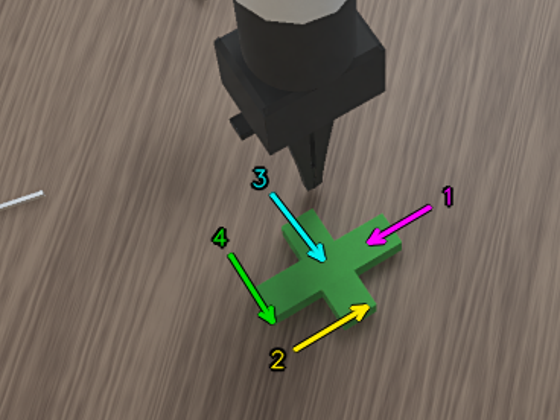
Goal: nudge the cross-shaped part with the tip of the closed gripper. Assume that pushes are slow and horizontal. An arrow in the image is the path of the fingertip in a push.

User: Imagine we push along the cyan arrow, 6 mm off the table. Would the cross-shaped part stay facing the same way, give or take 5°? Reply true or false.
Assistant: true
